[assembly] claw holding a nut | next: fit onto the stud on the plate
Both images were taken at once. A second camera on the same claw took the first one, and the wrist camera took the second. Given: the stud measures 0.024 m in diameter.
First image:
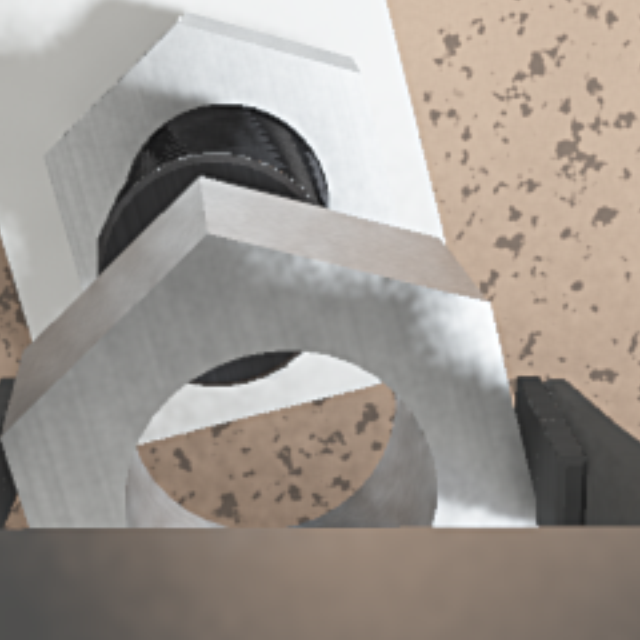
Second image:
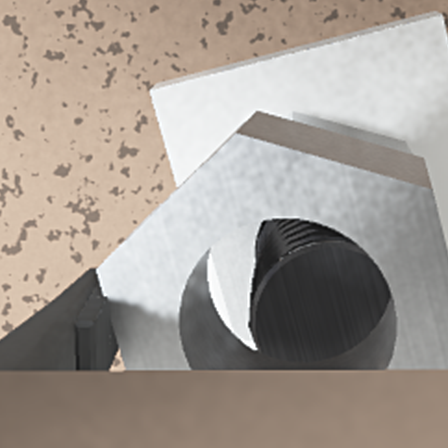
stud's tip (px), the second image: [331, 322]
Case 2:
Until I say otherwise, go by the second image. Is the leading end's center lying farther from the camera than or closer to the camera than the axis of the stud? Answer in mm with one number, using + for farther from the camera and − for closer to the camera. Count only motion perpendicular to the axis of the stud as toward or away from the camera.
-10
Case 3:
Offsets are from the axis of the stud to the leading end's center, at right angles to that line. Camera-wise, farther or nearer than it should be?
Nearer
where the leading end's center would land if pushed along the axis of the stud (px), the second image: [299, 252]
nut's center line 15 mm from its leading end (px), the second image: [291, 309]
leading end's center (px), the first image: [263, 406]
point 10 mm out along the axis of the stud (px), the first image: [212, 300]
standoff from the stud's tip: 9 mm
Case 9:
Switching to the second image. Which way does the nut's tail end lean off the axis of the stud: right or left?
left
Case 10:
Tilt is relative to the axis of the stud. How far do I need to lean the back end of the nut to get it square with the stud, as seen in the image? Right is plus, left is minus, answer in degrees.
4°
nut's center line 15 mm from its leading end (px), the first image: [276, 472]
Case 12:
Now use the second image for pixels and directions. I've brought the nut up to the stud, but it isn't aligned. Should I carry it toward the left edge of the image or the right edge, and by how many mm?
The right edge, 4 mm
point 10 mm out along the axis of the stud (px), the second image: [334, 349]
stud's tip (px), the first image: [216, 274]
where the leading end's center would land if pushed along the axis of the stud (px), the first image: [263, 375]
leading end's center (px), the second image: [300, 273]
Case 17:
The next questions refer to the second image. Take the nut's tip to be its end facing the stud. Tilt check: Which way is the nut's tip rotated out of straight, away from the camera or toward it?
The tip is rotated 2° away from the camera.
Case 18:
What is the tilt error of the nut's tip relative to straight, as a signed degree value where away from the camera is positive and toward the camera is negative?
+2°
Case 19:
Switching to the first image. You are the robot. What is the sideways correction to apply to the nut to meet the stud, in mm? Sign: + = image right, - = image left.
-5 mm
